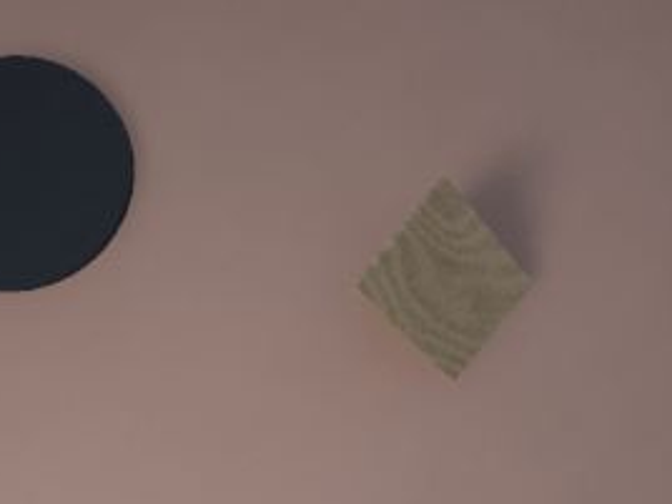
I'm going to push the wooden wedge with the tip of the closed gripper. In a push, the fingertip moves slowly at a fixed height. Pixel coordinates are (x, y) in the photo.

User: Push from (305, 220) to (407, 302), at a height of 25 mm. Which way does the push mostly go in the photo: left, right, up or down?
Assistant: right

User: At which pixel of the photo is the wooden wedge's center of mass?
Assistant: (434, 277)

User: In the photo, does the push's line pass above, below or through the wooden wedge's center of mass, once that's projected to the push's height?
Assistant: Below it

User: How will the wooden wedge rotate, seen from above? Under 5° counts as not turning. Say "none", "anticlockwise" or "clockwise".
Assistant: anticlockwise
